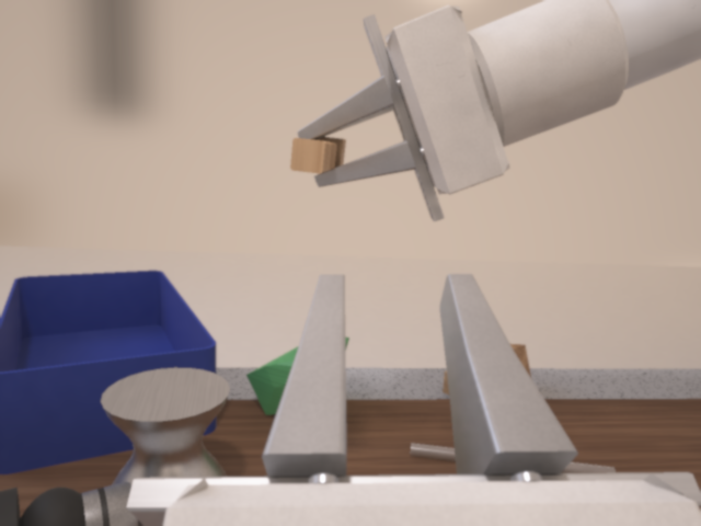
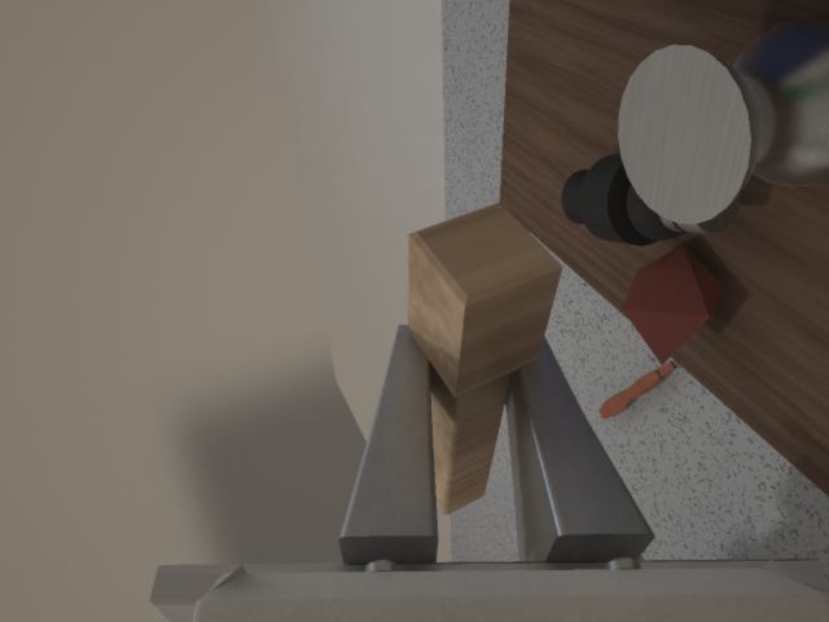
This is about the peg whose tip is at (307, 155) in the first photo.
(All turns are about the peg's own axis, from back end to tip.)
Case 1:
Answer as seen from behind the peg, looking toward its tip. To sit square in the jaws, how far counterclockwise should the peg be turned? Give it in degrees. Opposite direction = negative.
-27
